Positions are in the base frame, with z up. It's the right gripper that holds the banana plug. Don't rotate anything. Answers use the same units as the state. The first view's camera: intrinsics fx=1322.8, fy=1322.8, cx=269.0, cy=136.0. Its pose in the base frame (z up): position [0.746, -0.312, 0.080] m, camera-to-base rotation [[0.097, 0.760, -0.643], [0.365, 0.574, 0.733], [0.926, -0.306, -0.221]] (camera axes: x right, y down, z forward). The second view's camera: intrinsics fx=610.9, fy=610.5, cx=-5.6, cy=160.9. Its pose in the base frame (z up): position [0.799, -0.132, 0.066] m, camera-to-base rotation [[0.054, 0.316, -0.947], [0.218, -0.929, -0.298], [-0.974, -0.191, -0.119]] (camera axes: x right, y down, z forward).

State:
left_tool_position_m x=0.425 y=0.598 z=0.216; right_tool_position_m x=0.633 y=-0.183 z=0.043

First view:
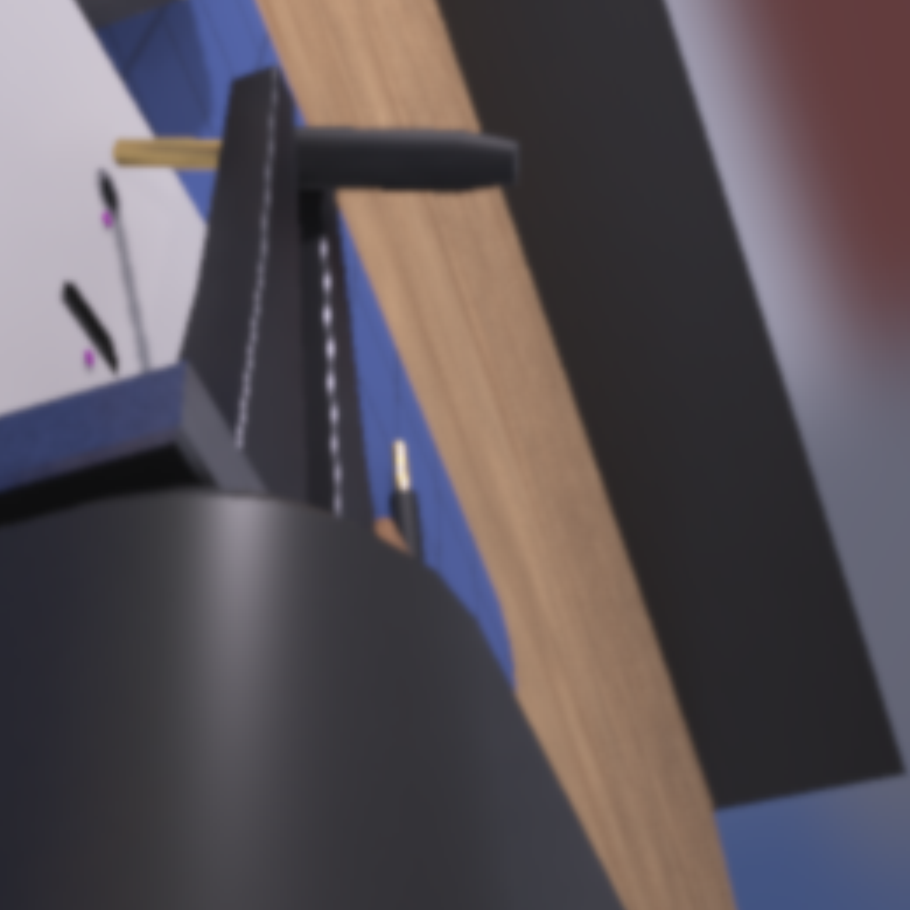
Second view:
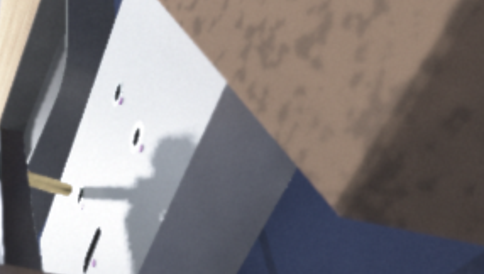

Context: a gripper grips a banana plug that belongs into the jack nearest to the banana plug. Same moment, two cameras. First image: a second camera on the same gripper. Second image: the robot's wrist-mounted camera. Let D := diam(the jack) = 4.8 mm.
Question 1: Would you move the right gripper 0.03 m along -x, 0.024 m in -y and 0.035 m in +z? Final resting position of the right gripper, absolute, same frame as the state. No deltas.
x=0.603 y=-0.207 z=0.078
